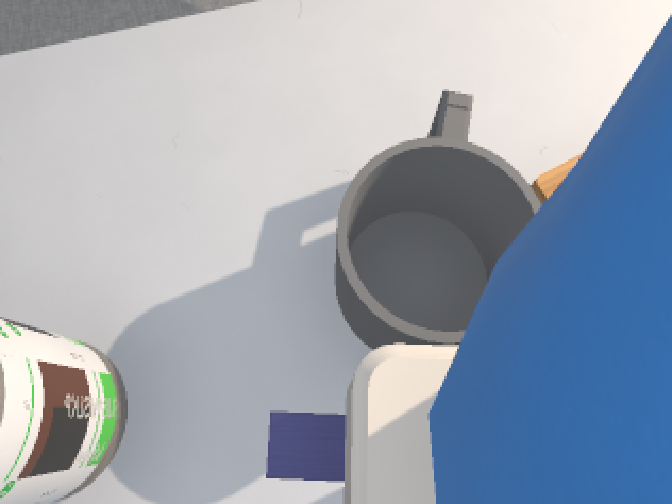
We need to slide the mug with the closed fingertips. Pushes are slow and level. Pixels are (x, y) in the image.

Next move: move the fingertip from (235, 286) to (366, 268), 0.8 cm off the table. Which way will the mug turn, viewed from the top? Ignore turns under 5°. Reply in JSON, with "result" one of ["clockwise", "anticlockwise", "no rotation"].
{"result": "no rotation"}
